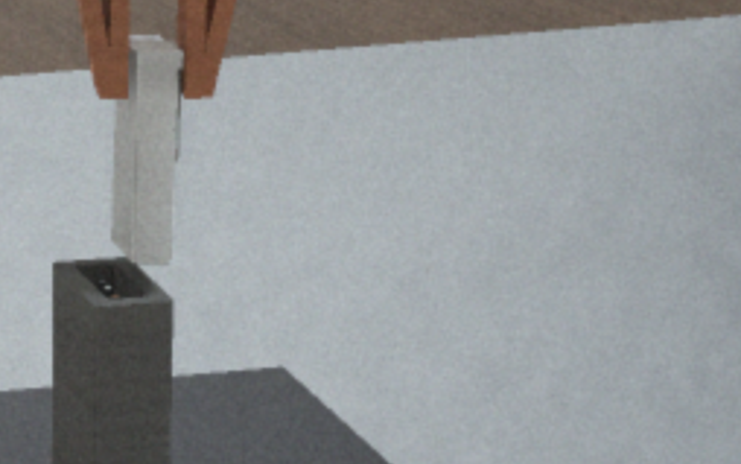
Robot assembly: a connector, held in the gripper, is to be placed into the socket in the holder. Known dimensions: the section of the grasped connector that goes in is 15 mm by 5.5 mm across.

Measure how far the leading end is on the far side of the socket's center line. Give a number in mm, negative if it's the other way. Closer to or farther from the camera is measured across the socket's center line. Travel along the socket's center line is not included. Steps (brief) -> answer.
Leading end at (140, 252), socket at (111, 281)
Gap along the axis ≈ 3.3 mm
Pushed straight in, it lands at (140, 276)
Its miss has a component of 5.2 px away from the camera
Scale that way ≈ 2.22 px/mm
Offset = 5.2 / 2.22 = 2.3 mm
Answer: +2.3

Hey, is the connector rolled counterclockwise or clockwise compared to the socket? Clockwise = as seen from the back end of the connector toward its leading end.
Clockwise

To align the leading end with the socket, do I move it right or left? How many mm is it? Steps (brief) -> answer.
Leading end at (140, 252), socket at (111, 281)
Gap along the axis ≈ 3.3 mm
Pushed straight in, it lands at (140, 276)
Its miss has a component of 28.7 px right
Scale that way ≈ 7.48 px/mm
Offset = 28.7 / 7.48 = 3.8 mm
Answer: Left, 3.8 mm

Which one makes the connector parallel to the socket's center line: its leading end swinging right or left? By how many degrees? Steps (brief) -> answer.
Leading end at (140, 252)
20 mm back along its center line: (145, 101)
If it were straight, that would be at (143, 104)
The difference has a component of 2.8 px right
At about 7.64 px/mm, that's 2.8 / 7.64 = 0.4 mm
Its back end leans asin(0.4 / 20) = 1° that way, so its leading end points left
Answer: Right, 1°

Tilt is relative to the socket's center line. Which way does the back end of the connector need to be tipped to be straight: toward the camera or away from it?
The back end needs to be tipped toward the camera.

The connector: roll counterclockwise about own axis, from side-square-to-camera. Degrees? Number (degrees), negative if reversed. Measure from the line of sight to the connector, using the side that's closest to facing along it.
+11
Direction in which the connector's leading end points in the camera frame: [-0.05, 0.94, 0.34]
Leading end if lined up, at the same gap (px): (112, 256)
